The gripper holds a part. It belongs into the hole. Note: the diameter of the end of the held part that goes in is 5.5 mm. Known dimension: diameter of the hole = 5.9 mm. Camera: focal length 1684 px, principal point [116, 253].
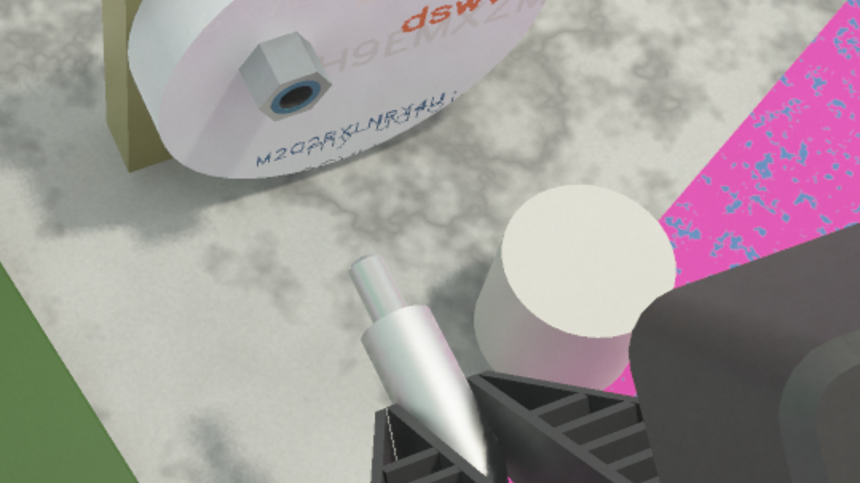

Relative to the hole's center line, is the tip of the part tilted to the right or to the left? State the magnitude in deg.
0 degrees

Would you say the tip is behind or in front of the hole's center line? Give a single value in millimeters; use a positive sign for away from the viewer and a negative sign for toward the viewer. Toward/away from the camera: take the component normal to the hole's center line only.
-9.5

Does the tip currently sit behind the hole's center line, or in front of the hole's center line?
in front

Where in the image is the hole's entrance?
[295, 97]

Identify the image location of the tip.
[363, 261]

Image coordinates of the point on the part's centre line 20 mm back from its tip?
[422, 379]

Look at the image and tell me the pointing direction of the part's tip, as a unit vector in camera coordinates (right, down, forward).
[-0.36, -0.83, 0.43]

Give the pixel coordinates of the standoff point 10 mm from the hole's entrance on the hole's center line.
[321, 147]

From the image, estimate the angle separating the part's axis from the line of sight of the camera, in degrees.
68 degrees

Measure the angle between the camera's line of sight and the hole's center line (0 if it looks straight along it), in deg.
62 degrees

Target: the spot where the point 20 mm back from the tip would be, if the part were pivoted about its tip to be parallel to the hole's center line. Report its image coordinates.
[422, 379]

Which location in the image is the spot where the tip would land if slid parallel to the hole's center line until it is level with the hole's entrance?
[270, 78]
